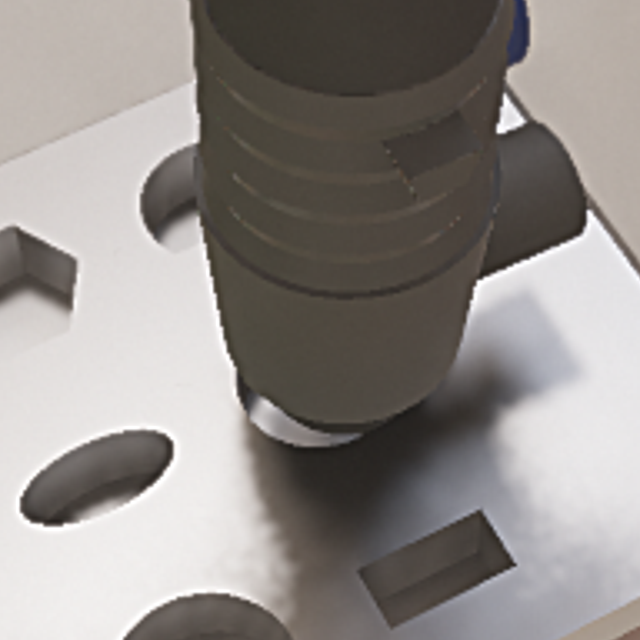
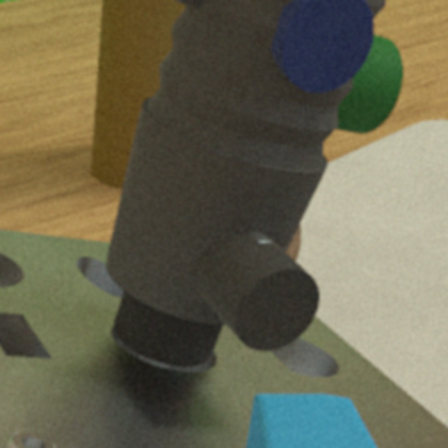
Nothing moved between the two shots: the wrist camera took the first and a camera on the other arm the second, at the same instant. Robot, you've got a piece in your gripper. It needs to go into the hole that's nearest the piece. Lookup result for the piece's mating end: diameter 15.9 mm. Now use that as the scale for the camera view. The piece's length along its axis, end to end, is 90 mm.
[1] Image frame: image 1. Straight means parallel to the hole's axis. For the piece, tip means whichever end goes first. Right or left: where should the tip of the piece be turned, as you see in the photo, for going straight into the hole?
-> right

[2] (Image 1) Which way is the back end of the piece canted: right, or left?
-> It's canted right.

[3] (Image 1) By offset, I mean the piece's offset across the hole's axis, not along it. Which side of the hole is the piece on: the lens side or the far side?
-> the lens side

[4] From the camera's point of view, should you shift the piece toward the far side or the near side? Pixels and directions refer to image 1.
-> The far side
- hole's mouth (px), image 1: (317,372)
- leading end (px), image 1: (340,370)
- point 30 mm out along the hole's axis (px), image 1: (302,207)
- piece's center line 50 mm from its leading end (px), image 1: (350,54)
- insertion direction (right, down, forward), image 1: [0.06, 0.54, 0.84]
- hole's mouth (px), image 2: (164,344)
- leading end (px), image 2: (162,340)
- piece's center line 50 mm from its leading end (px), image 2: (274,22)
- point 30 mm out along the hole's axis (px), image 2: (223,164)
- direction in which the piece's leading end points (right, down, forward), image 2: [-0.28, 0.87, 0.40]
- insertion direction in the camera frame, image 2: [-0.27, 0.89, 0.36]
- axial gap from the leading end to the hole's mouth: 2 mm
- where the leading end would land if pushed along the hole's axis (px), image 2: (159,349)
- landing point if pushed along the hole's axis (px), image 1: (341,378)

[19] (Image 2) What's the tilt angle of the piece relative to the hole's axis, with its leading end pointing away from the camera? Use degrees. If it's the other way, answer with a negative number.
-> 3

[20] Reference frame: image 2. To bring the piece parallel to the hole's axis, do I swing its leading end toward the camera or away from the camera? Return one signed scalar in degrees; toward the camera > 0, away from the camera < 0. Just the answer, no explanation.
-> 3
